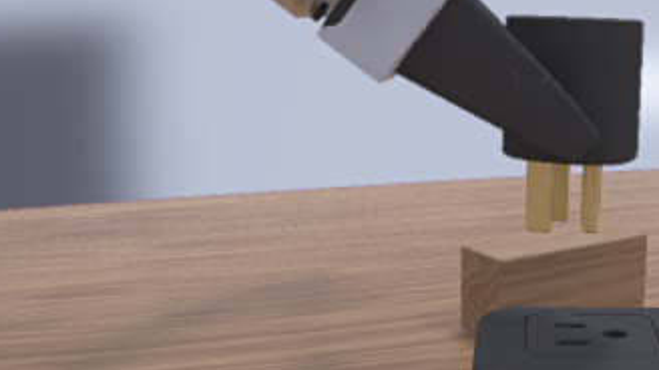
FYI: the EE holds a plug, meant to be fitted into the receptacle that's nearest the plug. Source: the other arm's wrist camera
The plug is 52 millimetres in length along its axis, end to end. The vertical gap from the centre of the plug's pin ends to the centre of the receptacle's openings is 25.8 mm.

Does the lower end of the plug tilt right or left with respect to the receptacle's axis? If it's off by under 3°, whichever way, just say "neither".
neither
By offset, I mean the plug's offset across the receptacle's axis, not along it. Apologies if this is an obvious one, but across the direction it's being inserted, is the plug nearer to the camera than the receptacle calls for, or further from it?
further
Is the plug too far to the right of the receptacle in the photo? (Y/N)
N
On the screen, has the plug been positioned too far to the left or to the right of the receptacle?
It has been positioned too far to the left.
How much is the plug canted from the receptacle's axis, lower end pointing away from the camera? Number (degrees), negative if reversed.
1
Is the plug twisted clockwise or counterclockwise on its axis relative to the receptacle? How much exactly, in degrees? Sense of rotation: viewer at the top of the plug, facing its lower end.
clockwise, 23°
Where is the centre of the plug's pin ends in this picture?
[567, 228]
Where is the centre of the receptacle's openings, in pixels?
[591, 333]
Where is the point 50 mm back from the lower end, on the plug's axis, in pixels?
[574, 23]
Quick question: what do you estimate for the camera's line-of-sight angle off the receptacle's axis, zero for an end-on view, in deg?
70°
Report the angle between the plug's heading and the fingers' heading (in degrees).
54°
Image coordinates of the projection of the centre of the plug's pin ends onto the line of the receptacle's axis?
[595, 233]
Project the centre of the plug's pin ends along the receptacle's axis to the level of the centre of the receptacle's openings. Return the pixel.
[564, 327]
